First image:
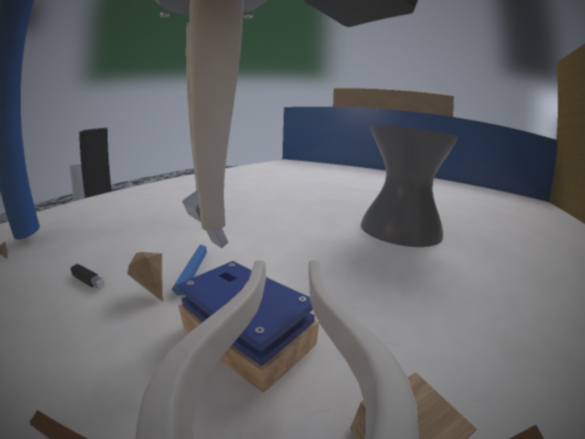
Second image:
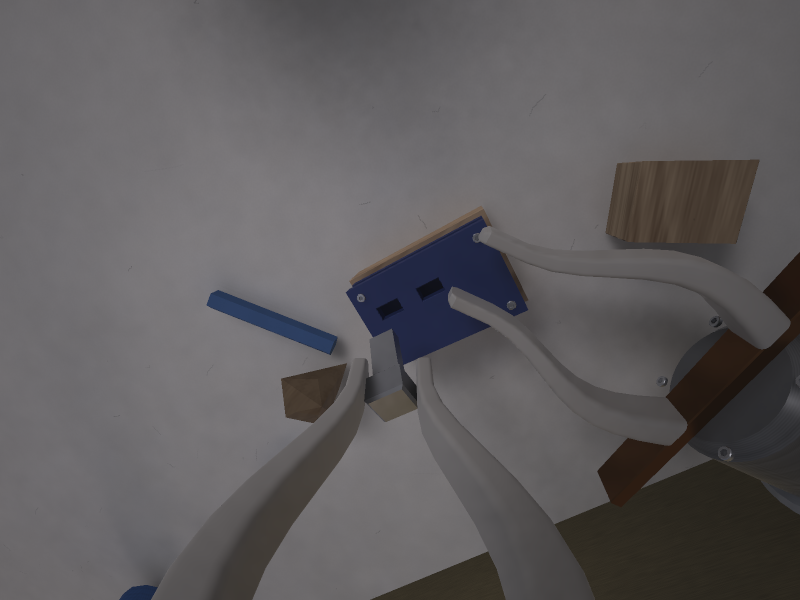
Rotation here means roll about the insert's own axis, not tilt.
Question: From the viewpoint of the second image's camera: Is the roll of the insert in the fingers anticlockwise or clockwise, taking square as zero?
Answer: Anticlockwise
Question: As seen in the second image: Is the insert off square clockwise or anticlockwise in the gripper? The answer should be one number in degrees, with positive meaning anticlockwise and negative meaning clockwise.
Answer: +25
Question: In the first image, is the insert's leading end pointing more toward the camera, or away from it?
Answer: Away
